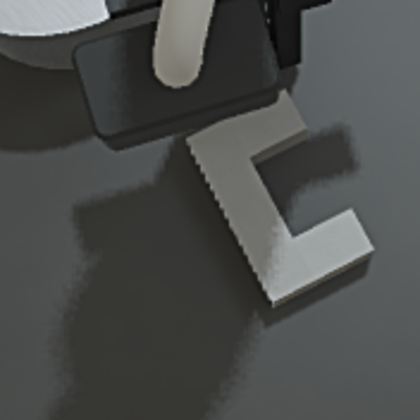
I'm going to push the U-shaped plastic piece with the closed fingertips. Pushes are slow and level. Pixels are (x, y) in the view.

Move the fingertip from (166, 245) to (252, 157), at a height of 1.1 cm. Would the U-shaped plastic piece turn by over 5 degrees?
Yes.
